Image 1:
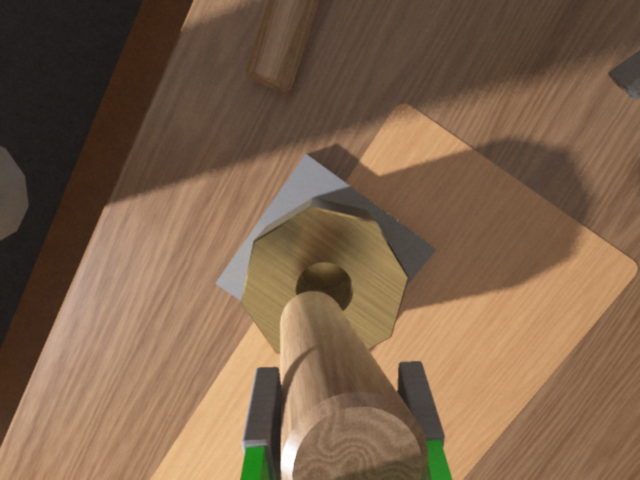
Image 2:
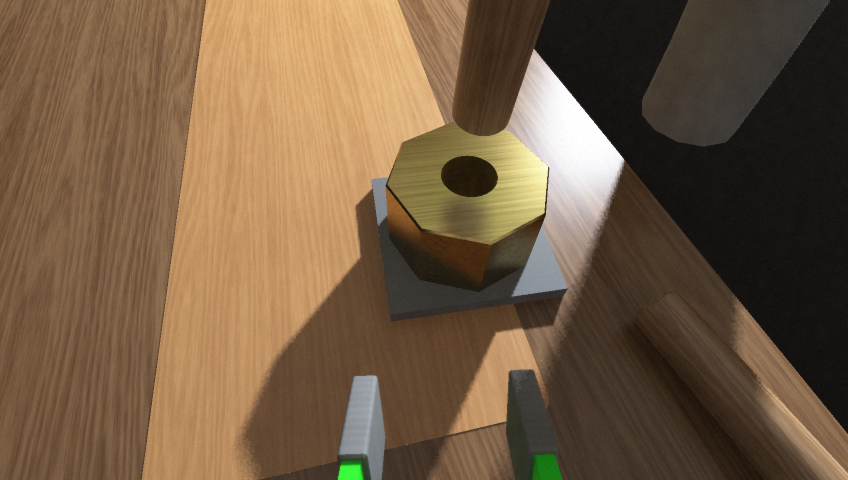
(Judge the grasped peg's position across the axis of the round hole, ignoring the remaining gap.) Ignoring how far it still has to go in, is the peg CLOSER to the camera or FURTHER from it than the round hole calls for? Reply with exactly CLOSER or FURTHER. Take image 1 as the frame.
FURTHER
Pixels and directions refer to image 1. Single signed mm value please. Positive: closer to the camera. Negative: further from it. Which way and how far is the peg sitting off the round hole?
-3.1
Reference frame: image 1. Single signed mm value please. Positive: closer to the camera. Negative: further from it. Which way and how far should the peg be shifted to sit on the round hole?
3.1
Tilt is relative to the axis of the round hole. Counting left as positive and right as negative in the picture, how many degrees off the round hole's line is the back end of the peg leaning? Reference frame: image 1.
-6°
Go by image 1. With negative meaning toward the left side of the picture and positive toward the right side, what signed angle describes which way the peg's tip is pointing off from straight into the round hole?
-6°
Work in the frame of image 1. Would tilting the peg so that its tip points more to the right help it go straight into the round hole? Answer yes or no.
yes
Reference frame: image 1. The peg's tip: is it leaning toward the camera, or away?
away
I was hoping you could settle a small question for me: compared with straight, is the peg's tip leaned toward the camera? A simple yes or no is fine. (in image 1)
No
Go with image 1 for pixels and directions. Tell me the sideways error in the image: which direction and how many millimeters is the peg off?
Left, 5.6 mm
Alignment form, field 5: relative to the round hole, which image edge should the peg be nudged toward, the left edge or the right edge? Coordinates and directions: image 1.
Right edge
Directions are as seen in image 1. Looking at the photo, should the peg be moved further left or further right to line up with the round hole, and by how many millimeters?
Further right, 5.6 mm
